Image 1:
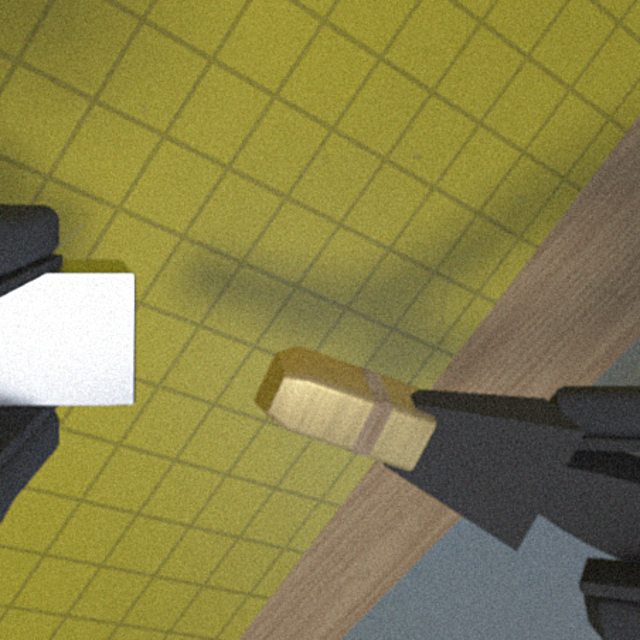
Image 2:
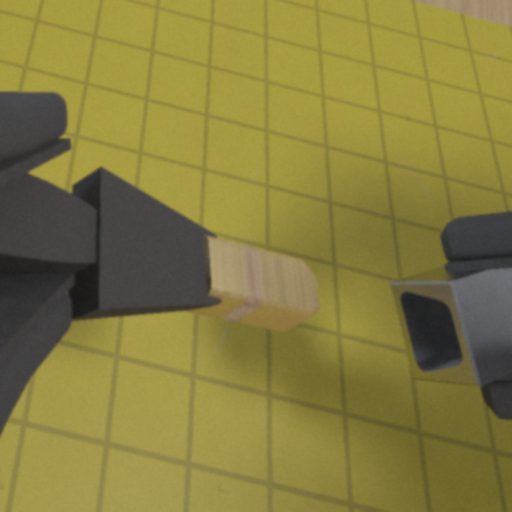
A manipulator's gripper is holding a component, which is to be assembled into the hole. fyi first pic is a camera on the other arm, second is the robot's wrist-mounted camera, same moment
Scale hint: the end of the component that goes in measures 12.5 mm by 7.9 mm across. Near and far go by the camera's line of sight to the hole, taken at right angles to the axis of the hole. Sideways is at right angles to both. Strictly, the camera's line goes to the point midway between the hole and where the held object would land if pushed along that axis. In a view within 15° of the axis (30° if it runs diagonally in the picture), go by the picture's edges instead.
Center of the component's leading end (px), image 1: (270, 384)
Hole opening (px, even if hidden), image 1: (129, 327)
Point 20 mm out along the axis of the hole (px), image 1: (269, 327)
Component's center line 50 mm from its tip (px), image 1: (558, 482)
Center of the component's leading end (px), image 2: (305, 294)
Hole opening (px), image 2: (431, 332)
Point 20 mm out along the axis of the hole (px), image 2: (363, 357)
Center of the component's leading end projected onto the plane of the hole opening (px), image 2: (382, 272)
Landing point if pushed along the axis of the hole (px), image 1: (123, 385)
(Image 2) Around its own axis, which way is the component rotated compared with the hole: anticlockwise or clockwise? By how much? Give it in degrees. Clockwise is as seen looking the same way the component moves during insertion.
Anticlockwise, 12°
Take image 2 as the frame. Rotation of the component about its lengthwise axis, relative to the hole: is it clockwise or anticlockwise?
Anticlockwise
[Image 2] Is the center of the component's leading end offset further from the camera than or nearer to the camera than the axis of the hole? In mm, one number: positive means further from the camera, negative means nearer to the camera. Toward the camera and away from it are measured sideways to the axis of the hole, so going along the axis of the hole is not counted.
+4.1
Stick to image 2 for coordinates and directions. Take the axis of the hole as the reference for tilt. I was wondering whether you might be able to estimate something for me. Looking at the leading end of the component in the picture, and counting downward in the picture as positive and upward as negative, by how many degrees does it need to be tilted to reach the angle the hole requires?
-20°
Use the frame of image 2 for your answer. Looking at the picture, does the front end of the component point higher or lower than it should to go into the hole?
lower
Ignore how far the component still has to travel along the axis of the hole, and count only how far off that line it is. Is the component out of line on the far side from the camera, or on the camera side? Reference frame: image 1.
On the far side from the camera, 9.7 mm.
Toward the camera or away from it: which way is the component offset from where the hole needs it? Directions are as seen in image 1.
Away
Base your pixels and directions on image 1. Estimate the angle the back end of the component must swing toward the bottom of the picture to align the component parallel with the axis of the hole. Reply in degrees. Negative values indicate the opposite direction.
-18
